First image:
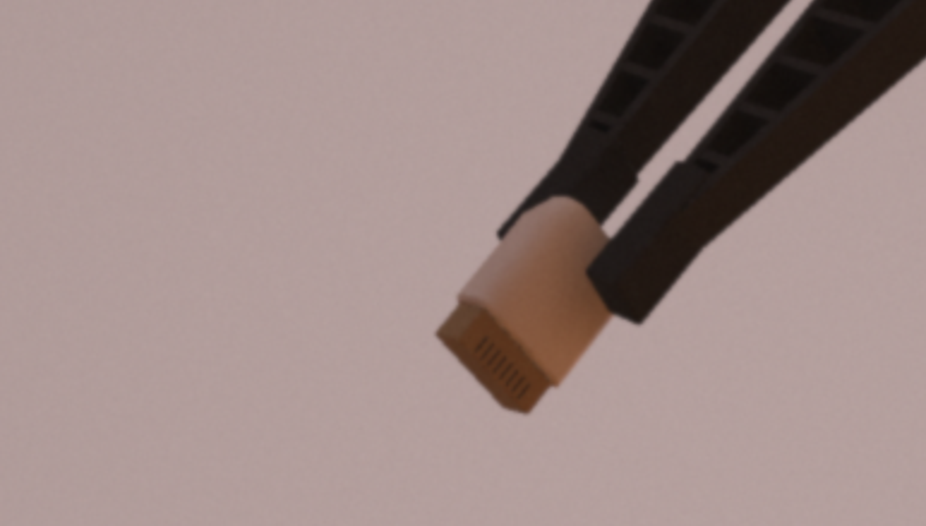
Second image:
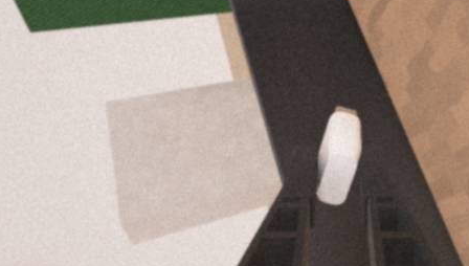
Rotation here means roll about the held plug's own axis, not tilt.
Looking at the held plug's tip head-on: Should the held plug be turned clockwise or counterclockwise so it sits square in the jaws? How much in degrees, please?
16 deg clockwise

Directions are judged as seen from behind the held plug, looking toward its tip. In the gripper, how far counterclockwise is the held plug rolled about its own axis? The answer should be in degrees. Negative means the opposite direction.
-16
